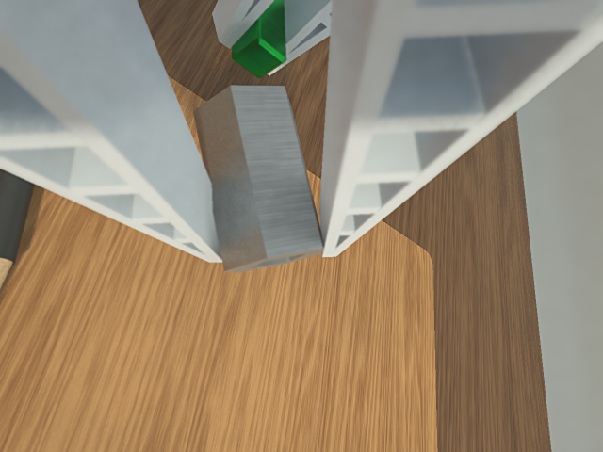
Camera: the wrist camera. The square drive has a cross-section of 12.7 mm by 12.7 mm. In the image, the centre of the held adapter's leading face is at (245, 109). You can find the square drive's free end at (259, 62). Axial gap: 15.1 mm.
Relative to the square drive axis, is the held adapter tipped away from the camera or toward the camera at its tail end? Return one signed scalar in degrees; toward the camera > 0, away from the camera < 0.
-11
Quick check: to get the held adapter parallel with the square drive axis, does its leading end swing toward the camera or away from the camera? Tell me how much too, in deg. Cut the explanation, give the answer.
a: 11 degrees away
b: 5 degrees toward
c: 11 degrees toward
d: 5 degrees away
a
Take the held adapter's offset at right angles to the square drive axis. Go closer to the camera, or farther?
Closer.
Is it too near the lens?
No
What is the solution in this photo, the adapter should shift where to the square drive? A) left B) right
B
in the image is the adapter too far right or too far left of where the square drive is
too far left
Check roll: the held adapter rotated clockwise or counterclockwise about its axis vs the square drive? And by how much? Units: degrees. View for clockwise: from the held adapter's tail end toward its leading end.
Counterclockwise, 28 degrees
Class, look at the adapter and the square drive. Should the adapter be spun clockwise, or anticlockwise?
clockwise
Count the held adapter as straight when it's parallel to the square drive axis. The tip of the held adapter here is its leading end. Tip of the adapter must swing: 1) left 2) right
2
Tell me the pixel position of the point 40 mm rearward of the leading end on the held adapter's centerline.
(272, 235)
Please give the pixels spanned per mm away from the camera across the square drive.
2.4
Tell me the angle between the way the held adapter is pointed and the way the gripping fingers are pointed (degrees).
101 degrees
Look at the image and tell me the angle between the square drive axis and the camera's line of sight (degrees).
47 degrees
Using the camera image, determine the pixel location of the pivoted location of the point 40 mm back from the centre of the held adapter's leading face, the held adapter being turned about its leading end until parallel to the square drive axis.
(244, 231)
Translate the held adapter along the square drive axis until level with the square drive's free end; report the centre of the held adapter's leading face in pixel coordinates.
(245, 70)
